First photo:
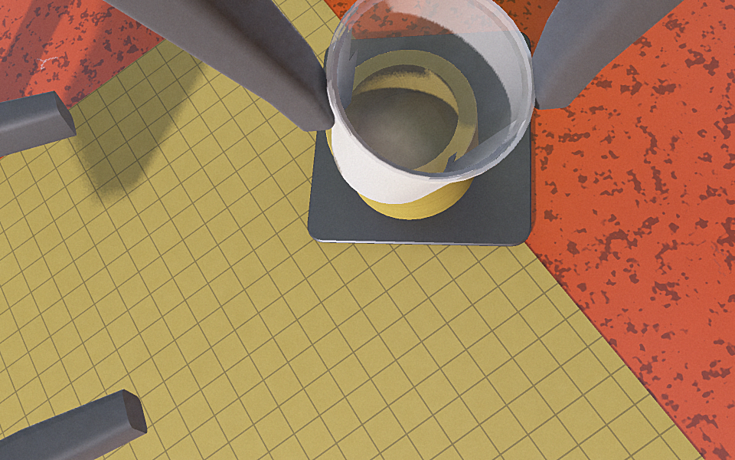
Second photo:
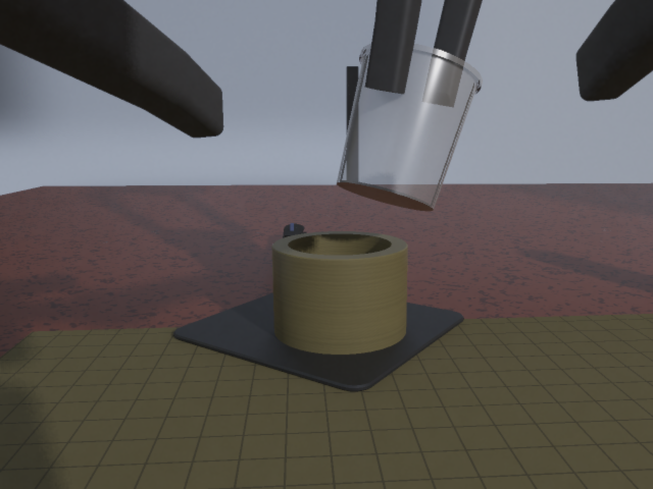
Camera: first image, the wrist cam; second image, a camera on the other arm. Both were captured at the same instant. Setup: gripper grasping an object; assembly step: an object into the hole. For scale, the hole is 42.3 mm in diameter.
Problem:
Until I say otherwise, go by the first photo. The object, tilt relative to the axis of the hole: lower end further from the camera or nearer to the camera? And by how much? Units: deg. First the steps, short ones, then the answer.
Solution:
Lower end at (392, 143)
50 mm back along its center line: (432, 79)
If it were straight, that would be at (357, 54)
The difference has a component of 41.8 px nearer to the camera
At about 3.79 px/mm, that's 41.8 / 3.79 = 11.0 mm
Its tail end leans asin(11.0 / 50) = 13° that way, so its lower end points further from the camera
Answer: further, 13°
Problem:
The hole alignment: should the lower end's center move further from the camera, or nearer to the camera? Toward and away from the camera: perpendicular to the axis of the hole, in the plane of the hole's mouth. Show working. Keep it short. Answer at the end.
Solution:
The first photo: lower end at (392, 143), hole at (399, 116)
The second photo: lower end at (384, 197), hole at (339, 243)
Let g be the gap along the axis, d the offset away from the first photo's camera, and s the offset to the right in the first photo
s ≈ -5.1 mm
In the first photo it looks -7.3 mm out along the axis: 0.47 g + 0.88 d + 0.02 s = -7.3
In the second photo it looks 17.9 mm out along the axis: 0.98 g + 0.05 d + 0.2 s = 17.9
Solving: g = 20.3 mm, d = -19.0 mm
Answer: further
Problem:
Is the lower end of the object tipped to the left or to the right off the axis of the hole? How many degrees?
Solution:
left, 16°
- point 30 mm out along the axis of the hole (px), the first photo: (384, 72)
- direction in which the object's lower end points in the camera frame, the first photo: [-0.14, 0.13, 0.98]
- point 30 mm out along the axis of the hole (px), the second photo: (339, 170)
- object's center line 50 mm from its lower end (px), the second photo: (419, 73)
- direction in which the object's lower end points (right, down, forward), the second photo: [-0.27, 0.96, -0.03]
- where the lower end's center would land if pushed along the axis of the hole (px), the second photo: (383, 248)
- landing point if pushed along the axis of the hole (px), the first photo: (402, 167)
